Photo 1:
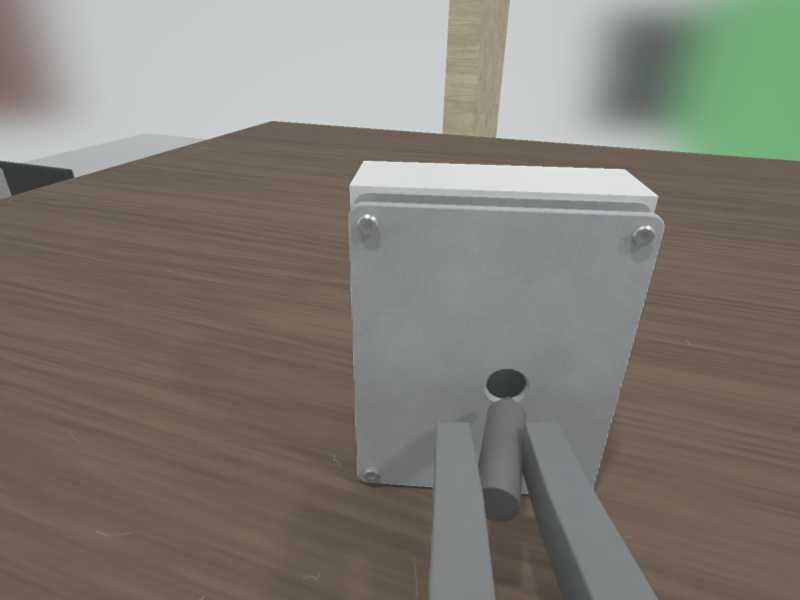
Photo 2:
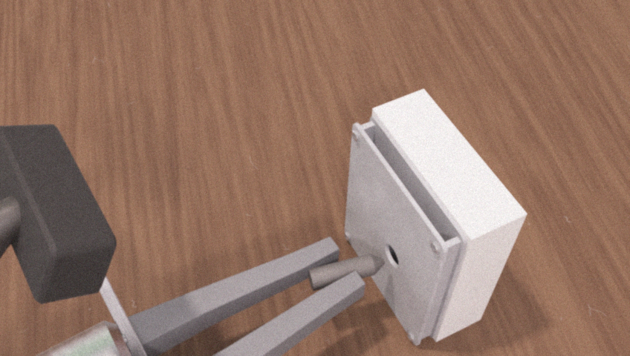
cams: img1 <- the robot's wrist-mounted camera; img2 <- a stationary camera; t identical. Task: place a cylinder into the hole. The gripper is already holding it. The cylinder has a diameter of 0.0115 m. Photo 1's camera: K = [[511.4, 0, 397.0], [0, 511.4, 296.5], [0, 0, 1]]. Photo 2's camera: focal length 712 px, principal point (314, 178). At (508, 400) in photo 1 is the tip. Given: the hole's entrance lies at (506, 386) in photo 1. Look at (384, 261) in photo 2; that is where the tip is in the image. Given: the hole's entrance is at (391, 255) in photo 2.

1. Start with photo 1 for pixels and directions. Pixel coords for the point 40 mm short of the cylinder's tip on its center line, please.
(495, 504)
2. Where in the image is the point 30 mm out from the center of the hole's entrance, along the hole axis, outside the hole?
(518, 458)
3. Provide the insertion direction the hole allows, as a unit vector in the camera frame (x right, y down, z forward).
[0.08, -0.47, 0.88]
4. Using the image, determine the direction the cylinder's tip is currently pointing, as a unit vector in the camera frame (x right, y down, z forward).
[0.26, -0.46, 0.85]
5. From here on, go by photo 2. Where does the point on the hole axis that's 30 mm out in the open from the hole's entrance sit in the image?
(341, 278)
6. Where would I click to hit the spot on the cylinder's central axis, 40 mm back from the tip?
(310, 280)
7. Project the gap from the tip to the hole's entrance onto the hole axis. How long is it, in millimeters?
4.6 mm
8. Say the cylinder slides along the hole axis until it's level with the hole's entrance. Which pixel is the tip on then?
(391, 257)
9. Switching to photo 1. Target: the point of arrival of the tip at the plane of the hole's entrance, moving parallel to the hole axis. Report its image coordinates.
(506, 391)
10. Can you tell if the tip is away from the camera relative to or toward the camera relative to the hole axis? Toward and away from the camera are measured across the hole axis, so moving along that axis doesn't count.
away
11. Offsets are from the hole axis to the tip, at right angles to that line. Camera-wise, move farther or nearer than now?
Nearer
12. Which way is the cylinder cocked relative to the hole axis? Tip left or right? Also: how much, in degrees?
right, 10°
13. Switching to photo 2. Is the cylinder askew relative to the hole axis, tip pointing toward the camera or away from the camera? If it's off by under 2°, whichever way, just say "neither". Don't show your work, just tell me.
toward
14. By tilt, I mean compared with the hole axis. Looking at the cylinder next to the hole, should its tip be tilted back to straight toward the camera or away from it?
Its tip should be tilted back away from the camera.
